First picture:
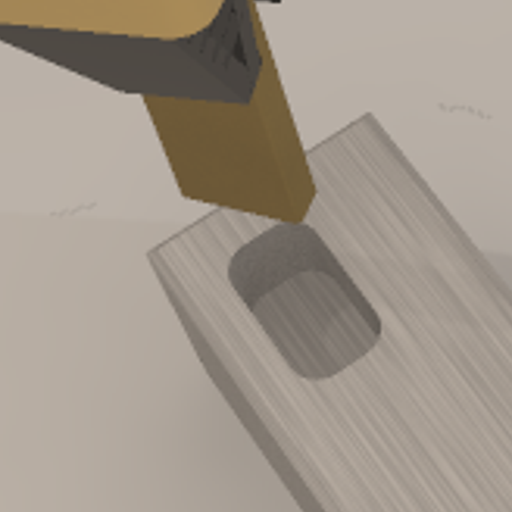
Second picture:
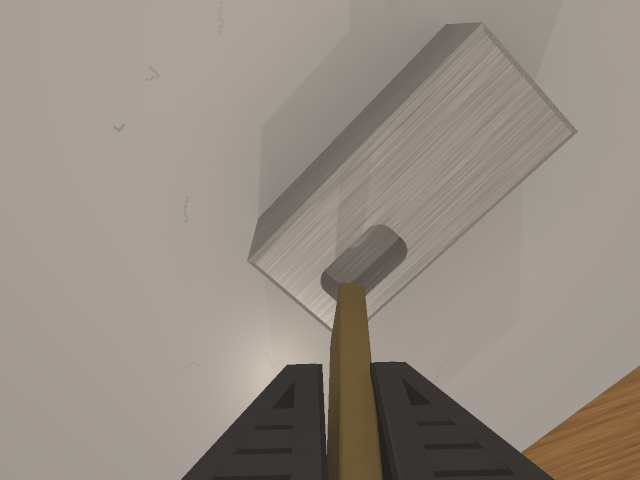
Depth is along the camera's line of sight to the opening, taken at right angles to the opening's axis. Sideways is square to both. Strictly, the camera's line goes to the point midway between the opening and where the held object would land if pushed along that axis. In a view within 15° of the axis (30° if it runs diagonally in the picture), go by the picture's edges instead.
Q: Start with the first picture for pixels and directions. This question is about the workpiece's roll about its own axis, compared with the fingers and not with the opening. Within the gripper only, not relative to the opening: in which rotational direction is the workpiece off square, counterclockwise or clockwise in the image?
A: Clockwise
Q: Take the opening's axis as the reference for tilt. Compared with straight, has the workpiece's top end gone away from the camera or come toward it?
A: Away
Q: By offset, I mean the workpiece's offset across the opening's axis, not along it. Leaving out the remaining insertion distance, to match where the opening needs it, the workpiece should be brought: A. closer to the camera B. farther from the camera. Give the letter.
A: A
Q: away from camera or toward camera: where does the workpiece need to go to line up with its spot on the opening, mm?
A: toward camera, 7 mm
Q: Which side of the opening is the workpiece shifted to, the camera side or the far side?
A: The far side, 7 mm.
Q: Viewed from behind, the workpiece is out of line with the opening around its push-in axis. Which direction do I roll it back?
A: Clockwise
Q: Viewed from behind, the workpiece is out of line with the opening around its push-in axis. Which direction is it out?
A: Counterclockwise
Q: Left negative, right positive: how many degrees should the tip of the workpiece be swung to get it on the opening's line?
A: 2°
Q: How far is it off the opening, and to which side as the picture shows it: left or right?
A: 1 mm to the left
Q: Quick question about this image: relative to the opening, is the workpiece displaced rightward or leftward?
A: It's displaced leftward.
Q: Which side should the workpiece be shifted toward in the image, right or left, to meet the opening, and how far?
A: Right, 1 mm
